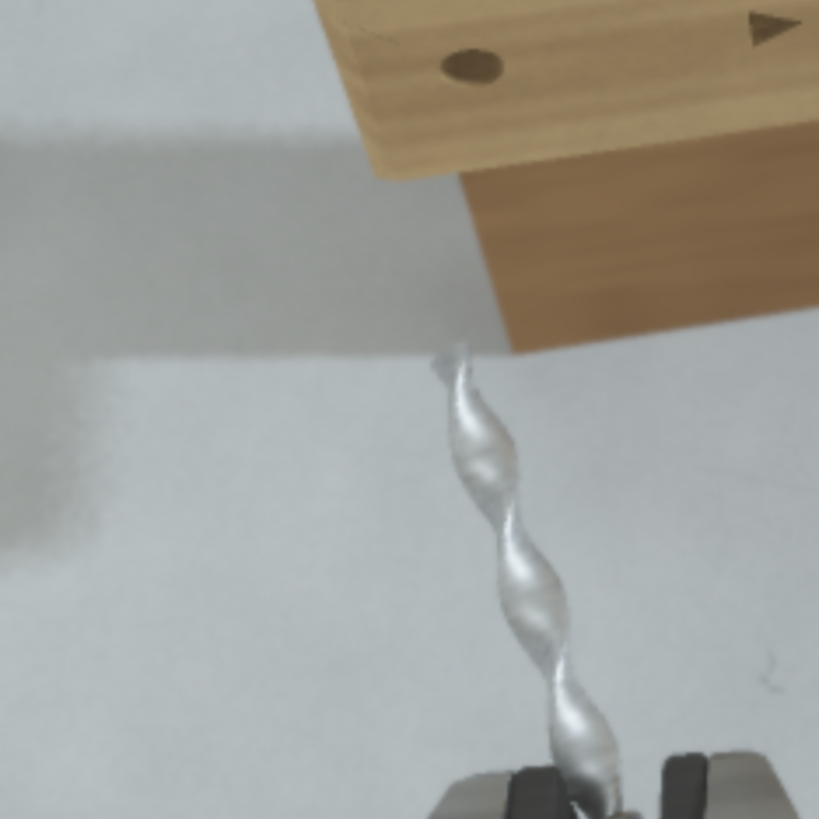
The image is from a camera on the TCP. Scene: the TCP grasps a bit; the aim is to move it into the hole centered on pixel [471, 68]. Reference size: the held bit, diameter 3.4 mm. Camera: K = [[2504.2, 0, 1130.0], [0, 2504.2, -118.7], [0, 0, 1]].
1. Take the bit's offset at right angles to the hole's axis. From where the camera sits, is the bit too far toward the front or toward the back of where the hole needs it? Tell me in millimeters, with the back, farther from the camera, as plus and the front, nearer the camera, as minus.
+8.9 mm
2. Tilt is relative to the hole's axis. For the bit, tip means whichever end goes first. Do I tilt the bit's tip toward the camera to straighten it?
No.
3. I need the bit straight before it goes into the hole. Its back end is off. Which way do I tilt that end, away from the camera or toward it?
Toward the camera.
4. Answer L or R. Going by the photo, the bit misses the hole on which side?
L
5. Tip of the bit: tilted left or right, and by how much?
Left by 15.1°
